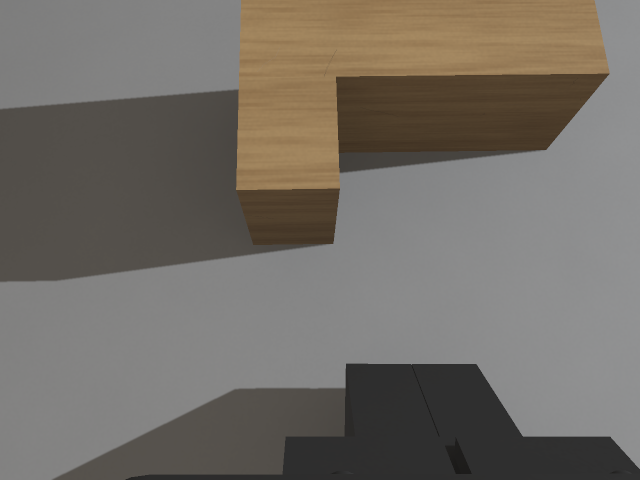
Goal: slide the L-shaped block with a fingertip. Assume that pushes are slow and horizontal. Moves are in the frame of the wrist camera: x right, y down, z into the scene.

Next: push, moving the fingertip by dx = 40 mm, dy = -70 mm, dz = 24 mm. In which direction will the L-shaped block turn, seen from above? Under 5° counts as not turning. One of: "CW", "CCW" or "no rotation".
CCW

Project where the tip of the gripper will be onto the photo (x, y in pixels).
[547, 108]

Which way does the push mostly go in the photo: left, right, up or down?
up

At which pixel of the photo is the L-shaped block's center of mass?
[381, 102]

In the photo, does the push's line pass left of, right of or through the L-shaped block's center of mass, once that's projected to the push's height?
Right of it
